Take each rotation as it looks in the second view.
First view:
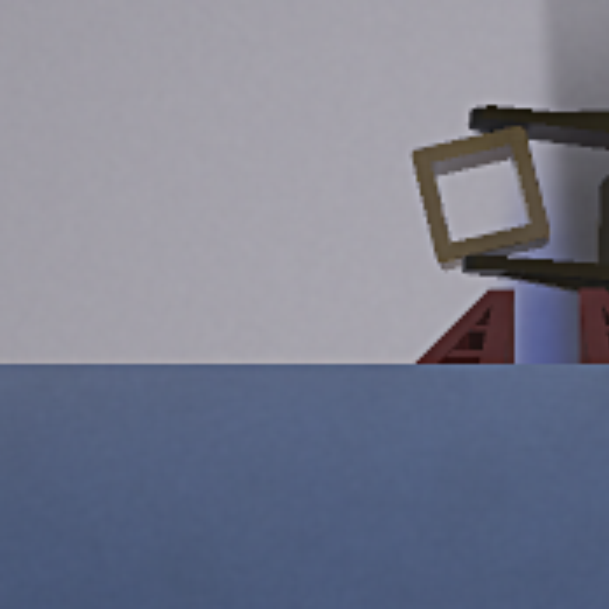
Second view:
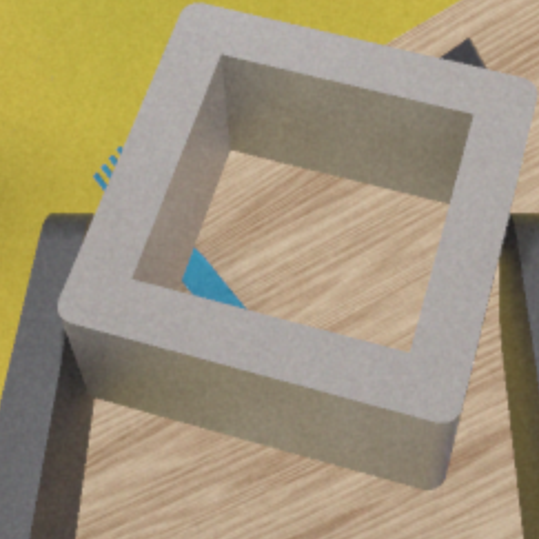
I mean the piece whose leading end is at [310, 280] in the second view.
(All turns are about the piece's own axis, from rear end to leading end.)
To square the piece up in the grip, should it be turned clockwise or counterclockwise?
Counterclockwise
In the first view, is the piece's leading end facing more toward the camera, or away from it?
Toward
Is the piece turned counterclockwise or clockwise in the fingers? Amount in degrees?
Clockwise, 16°
